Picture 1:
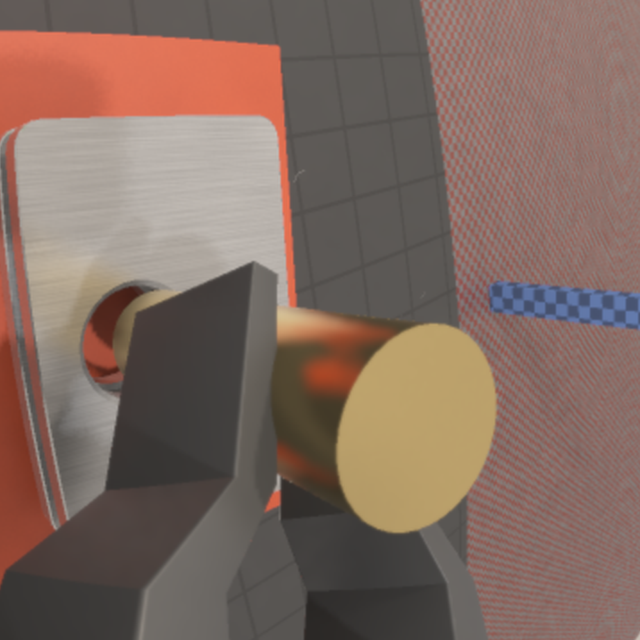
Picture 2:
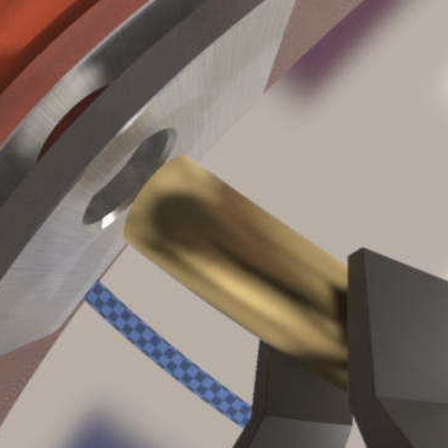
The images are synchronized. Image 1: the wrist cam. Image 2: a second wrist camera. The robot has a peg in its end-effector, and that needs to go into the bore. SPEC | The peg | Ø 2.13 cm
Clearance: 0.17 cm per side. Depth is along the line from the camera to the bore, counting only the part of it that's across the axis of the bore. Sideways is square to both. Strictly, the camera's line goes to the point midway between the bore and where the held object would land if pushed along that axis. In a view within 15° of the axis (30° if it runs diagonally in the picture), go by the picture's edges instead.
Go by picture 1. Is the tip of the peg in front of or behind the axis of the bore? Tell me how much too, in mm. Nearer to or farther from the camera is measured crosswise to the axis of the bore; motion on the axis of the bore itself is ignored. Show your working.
Picture 1: leading end at (163, 342), bore at (140, 344)
Picture 2: leading end at (158, 200), bore at (130, 181)
Let g be the gap along the axis, d the offset away from picture 1's camera, and s the offset downward in picture 1
s ≈ -2.2 mm
In picture 1 it looks 4.2 mm out along the axis: 0.49 g + 0.87 d + 0.02 s = 4.2
In picture 2 it looks 6.7 mm out along the axis: 0.96 g + 0.23 d - 0.14 s = 6.7
Solving: g = 6.3 mm, d = 1.3 mm
Answer: behind, 1.3 mm
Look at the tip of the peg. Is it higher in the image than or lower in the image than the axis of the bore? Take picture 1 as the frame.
higher
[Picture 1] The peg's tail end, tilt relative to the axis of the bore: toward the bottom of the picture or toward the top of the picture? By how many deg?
0°
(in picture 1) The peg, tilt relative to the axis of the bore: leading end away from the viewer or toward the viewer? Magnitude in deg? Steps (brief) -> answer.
If it were straight, the peg would be seen about 31° from end-on
It's seen about 21° from end-on
Its tail end leans 31 - 21 = 10° toward the viewer, so its leading end points away from the viewer
Answer: away, 10°
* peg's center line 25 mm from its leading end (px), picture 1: (214, 361)
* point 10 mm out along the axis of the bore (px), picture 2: (165, 215)
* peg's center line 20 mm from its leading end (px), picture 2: (237, 257)
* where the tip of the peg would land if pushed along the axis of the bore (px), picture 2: (136, 179)
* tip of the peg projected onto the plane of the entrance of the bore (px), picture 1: (149, 336)
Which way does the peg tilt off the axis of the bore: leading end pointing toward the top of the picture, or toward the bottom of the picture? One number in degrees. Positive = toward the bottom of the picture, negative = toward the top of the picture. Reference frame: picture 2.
+6
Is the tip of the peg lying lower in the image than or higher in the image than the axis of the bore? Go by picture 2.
higher
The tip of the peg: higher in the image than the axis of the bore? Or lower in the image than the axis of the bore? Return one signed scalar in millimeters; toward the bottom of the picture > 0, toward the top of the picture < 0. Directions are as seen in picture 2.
-1.2
